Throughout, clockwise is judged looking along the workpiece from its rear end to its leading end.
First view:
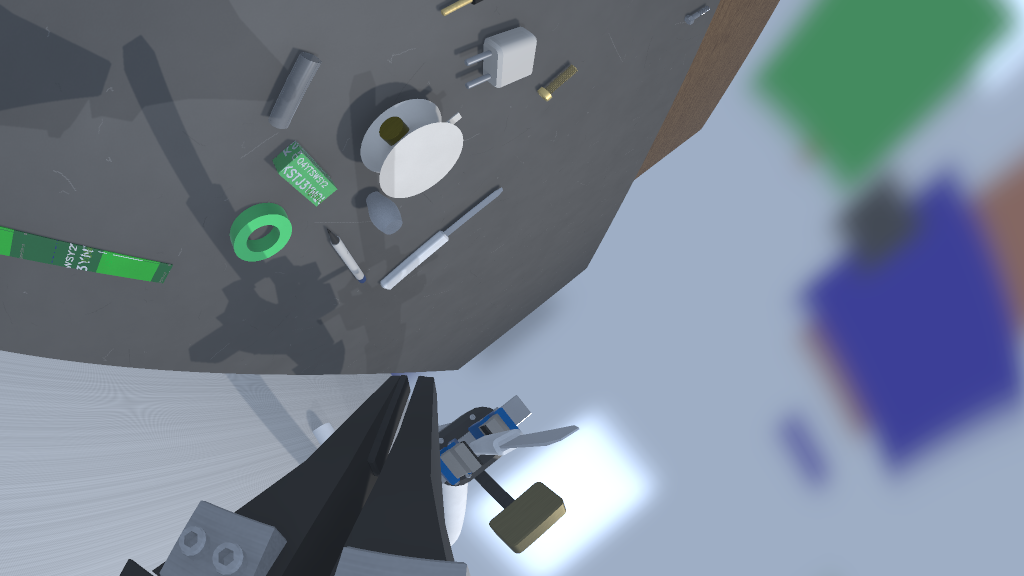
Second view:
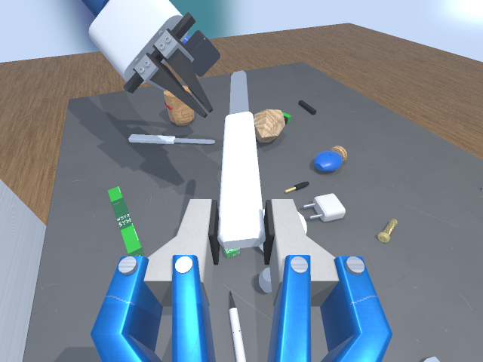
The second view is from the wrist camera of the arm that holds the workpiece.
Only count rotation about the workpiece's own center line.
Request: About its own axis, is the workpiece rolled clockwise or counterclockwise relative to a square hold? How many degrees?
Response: Counterclockwise, 11°
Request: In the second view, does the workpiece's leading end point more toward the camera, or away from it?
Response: Away
